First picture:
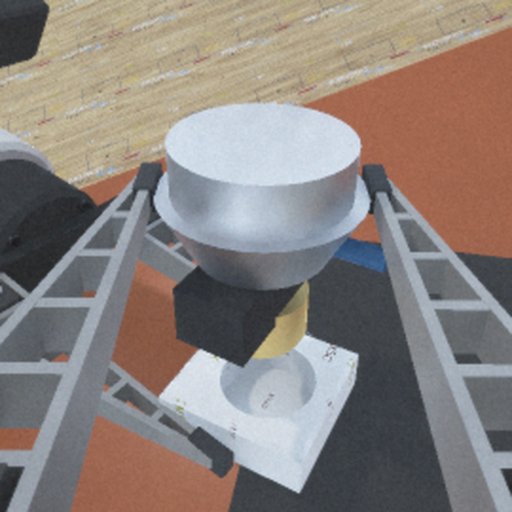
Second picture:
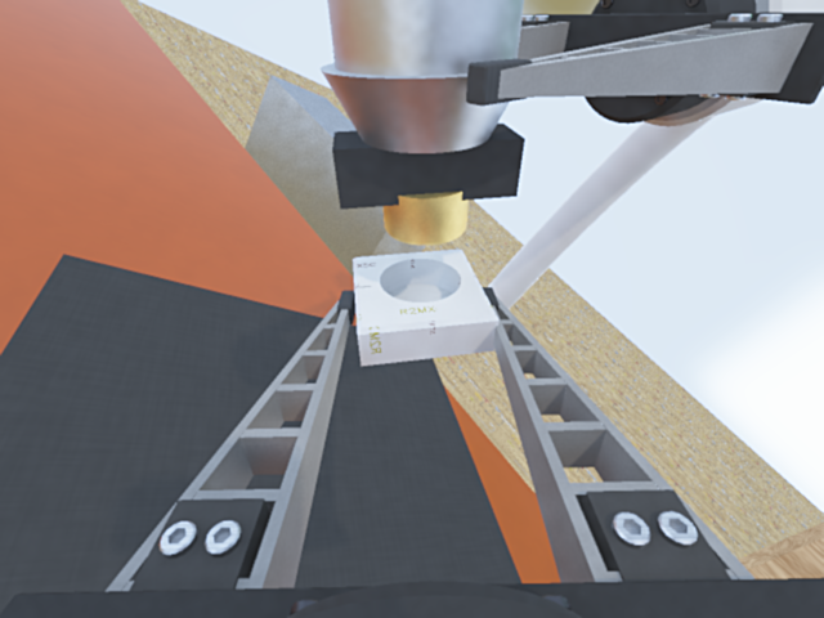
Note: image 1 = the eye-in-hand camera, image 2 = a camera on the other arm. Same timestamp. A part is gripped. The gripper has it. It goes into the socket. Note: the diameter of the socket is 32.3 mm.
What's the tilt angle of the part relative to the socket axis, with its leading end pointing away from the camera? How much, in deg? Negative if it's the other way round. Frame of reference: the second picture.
0.3
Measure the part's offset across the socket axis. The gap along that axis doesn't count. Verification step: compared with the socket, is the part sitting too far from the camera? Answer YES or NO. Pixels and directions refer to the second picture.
NO
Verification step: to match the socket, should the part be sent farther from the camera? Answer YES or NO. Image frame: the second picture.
YES
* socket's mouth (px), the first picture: (268, 377)
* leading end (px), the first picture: (259, 326)
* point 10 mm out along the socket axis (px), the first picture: (268, 356)
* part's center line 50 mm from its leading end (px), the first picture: (262, 187)
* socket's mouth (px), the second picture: (420, 278)
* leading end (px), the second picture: (425, 226)
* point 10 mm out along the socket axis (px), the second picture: (420, 256)
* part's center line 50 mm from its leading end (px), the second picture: (425, 60)
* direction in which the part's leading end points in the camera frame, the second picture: [0.02, 0.80, 0.60]
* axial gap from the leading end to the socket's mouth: 23 mm
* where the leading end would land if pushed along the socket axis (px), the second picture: (424, 282)
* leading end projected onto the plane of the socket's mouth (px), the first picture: (259, 377)
